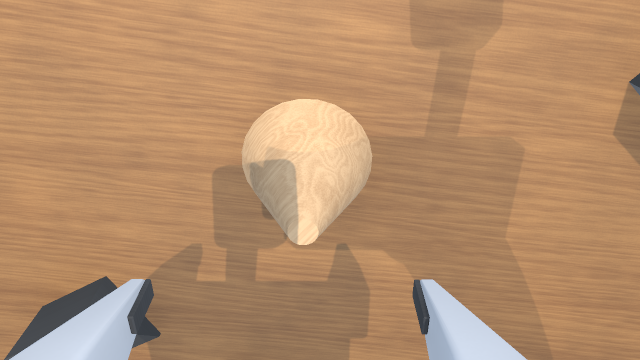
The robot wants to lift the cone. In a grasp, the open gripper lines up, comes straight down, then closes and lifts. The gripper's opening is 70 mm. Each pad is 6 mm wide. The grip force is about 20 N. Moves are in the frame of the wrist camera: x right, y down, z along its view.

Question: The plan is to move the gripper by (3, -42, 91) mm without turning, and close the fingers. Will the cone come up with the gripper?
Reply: No.

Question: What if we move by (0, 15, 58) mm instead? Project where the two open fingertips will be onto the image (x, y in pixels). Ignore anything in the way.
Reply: (203, 292) and (383, 292)

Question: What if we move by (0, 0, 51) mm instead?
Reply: (200, 256) and (386, 256)

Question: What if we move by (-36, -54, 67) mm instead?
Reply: (122, 117) and (293, 118)

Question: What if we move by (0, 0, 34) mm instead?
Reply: (188, 264) and (394, 265)

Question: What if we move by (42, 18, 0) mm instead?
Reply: (309, 353) and (569, 354)
